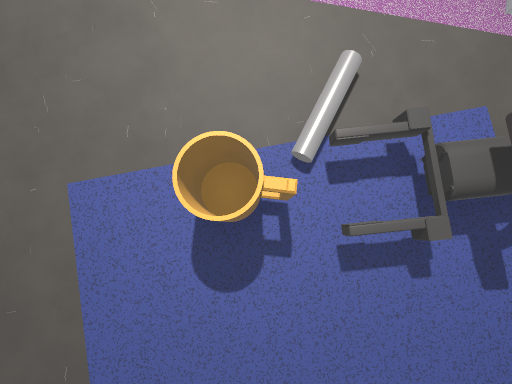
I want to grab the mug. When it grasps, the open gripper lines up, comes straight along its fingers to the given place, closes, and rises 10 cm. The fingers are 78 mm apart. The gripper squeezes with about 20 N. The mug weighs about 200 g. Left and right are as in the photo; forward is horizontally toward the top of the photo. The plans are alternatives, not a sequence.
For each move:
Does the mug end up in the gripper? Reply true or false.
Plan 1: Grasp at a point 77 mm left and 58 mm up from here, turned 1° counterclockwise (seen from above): false
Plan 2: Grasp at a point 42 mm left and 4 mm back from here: false
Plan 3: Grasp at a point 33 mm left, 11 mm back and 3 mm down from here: false
